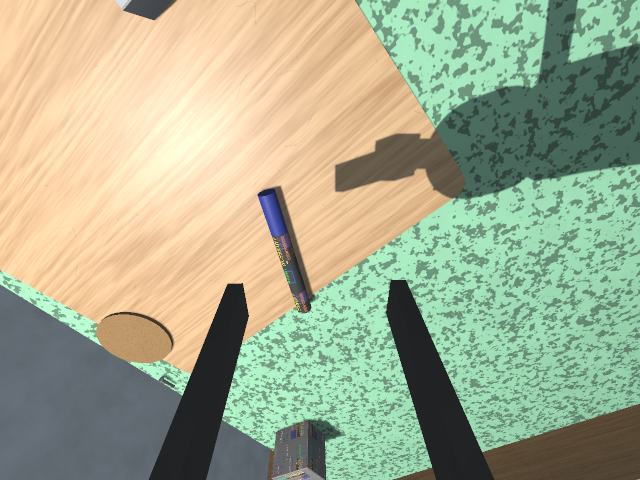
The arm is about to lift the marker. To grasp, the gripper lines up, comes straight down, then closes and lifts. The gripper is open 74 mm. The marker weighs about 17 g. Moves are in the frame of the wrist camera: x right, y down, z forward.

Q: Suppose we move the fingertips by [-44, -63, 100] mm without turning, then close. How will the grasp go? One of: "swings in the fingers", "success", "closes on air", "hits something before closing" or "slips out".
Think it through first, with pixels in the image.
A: Open fingertips: [225, 202] and [310, 201]
Their height above the table: 14 mm
Way in: clear.
The fingers overlap it by 2 mm from their tips.
They meet a corner or a slope.
That's too steep for friction to hold.
Answer: slips out

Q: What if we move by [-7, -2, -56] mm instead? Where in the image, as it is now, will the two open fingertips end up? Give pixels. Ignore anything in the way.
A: [179, 327] and [405, 322]

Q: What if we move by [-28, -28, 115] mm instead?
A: [248, 242] and [328, 241]
